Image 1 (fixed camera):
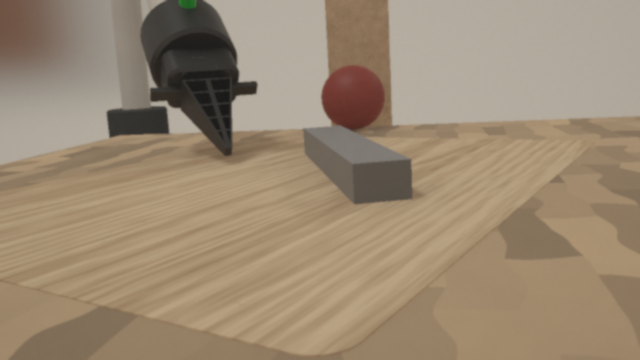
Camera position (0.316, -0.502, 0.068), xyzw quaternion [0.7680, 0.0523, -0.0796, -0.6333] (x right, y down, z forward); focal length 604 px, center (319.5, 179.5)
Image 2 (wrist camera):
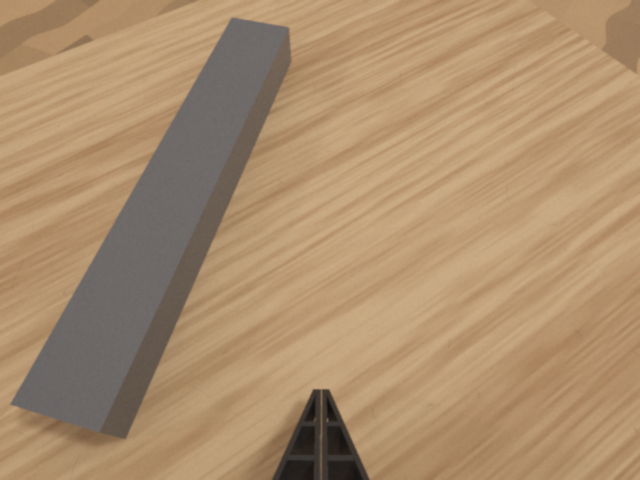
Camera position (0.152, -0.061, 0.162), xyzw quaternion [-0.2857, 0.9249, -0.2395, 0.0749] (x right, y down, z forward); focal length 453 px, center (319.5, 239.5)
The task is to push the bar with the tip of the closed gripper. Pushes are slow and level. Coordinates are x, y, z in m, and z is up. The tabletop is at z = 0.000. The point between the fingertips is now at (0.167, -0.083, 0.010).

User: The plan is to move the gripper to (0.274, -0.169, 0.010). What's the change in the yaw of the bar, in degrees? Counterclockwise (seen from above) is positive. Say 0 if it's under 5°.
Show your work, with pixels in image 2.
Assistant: The push goes from (321, 398) to (235, 101).
In image 2, it goes mostly up.
The center of mass is at (189, 186).
The push's line passes right of the center of mass.
Pushing up, right of the center of mass, turns it counterclockwise.
Answer: 9

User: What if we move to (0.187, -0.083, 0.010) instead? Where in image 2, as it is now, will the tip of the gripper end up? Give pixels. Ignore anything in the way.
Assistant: (271, 363)

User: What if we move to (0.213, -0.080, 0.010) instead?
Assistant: (206, 327)
